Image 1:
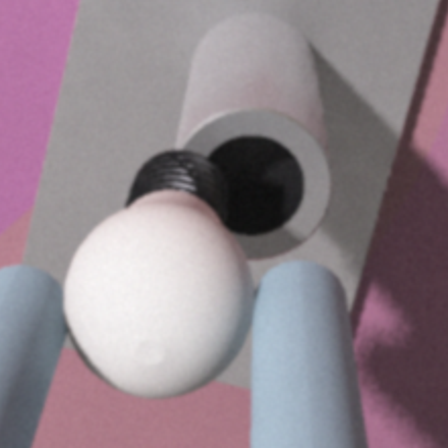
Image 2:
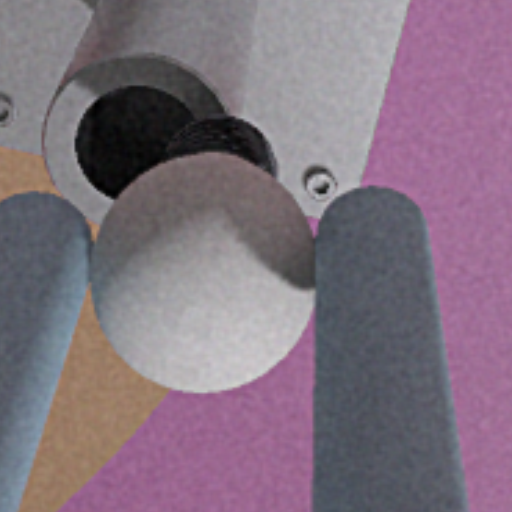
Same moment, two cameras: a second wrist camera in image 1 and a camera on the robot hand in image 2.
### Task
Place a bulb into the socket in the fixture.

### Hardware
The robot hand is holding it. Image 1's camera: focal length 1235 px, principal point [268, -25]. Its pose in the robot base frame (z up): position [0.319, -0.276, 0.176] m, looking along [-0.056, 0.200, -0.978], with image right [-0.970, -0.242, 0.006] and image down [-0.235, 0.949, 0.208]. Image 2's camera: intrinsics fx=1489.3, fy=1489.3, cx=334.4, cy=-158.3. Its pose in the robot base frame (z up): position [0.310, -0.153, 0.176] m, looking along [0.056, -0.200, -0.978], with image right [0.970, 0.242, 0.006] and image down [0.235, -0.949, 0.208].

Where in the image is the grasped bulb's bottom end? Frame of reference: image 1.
[179, 192]
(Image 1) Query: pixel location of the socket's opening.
[251, 185]
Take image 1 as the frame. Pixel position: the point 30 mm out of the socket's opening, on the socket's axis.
[248, 297]
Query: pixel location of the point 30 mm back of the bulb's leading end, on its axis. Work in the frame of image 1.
[154, 327]
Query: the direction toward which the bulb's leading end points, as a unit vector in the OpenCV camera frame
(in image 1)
[0.01, -0.27, 0.96]
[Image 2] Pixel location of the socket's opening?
[139, 146]
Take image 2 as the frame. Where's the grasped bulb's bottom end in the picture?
[219, 168]
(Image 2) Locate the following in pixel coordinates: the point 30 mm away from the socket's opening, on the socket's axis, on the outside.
[95, 290]
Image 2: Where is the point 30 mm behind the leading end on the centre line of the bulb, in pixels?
[201, 299]
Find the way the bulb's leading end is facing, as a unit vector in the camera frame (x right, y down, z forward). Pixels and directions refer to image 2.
[-0.03, -0.14, 0.99]
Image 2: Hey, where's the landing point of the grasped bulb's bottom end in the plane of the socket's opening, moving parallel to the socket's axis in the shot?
[222, 152]
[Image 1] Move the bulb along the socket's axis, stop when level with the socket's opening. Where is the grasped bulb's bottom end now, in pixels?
[181, 180]
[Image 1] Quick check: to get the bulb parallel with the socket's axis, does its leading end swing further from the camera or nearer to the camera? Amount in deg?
Further, 4 degrees
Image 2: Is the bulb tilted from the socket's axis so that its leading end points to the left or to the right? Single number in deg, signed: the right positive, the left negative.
0
